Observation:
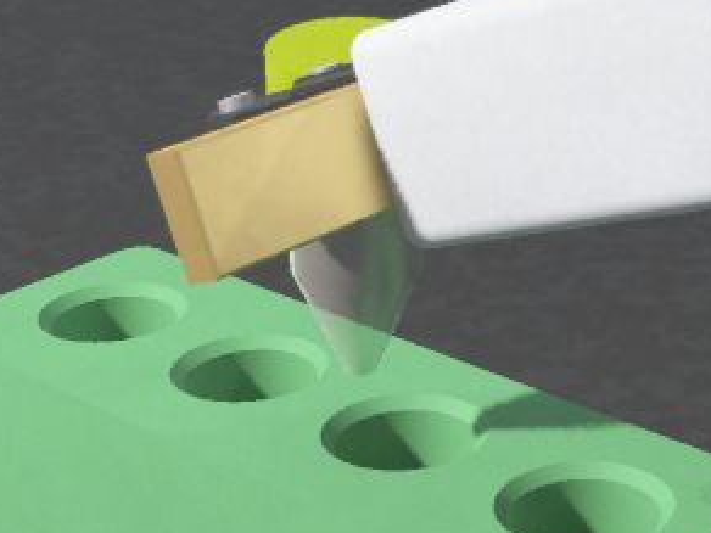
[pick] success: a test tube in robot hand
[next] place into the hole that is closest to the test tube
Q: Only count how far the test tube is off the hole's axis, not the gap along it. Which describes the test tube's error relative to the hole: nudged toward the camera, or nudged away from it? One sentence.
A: It's nudged toward the camera.

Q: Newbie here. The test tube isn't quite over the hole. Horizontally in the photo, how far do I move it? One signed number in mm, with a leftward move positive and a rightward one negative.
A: -6 mm

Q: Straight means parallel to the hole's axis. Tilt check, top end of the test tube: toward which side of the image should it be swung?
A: Left

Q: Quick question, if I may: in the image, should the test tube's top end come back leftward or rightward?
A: It should come back 2.2° leftward.

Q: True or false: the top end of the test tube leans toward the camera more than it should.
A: True

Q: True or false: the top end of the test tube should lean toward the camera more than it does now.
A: False

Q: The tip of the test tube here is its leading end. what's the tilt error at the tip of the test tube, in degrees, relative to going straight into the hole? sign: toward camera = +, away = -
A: -5.0°
